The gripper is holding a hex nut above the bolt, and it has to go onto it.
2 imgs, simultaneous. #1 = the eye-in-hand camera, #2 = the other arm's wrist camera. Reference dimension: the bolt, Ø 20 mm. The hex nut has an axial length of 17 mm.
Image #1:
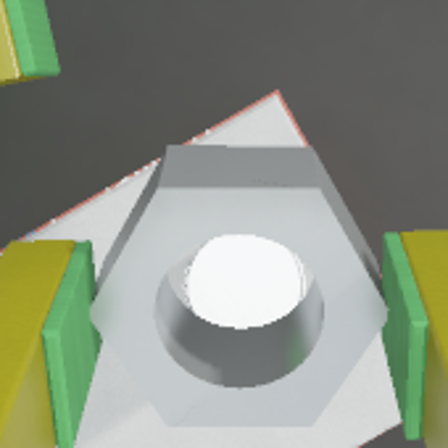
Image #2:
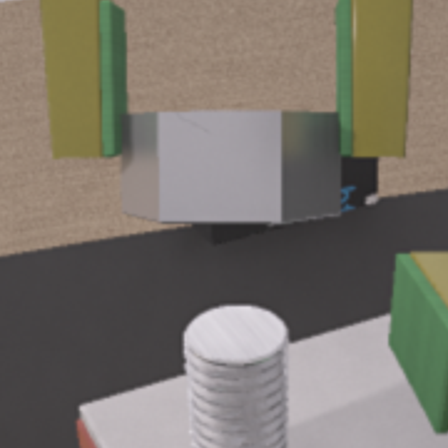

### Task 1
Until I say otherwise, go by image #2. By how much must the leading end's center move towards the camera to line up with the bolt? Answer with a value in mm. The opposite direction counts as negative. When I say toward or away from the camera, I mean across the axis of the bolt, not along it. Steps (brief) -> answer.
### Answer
Leading end at (230, 213), bolt at (236, 331)
Gap along the axis ≈ 27.1 mm
Pushed straight on, it lands at (235, 346)
Its miss has a component of 14.8 px nearer to the camera
Scale that way ≈ 3.07 px/mm
Offset = 14.8 / 3.07 = 4.8 mm
Answer: -4.8
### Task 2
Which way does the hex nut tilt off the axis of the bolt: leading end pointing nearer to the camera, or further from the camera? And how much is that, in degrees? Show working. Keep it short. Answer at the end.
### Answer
If it were straight, the hex nut would be seen about 63° from end-on
It's seen about 85° from end-on
Its tail end leans 85 - 63 = 22° further from the camera, so its leading end points nearer to the camera
Answer: Nearer, 22°
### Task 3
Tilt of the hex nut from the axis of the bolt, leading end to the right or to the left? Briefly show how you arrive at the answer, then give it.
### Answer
Leading end at (230, 213)
10 mm back along its center line: (229, 153)
If it were straight, that would be at (227, 159)
The difference has a component of 1.9 px to the right
At about 6.09 px/mm, that's 1.9 / 6.09 = 0.3 mm
Its tail end leans asin(0.3 / 10) = 2° that way, so its leading end points to the left
Answer: Left
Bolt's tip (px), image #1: (244, 286)
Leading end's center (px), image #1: (240, 259)
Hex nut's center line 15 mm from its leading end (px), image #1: (239, 307)
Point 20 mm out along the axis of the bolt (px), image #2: (233, 237)
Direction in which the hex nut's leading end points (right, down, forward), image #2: [0.02, 0.97, 0.23]
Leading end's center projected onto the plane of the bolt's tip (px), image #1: (243, 256)
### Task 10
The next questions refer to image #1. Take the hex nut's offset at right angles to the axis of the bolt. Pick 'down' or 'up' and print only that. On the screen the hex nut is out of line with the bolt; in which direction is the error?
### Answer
up
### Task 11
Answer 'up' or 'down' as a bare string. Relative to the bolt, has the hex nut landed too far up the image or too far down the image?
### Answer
up
